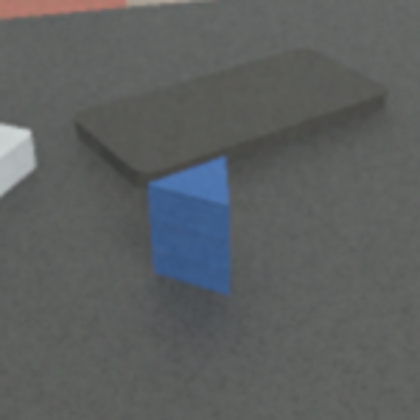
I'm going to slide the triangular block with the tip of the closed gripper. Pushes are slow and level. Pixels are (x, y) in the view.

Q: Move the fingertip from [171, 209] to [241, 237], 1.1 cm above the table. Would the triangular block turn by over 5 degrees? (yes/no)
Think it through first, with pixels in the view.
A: In the view, it goes mostly right.
The center of mass is at [201, 226]. Projected to the push's height, it's at [202, 247].
The push's line passes above the center of mass.
Pushing right, above the center of mass, turns it clockwise.
Answer: yes
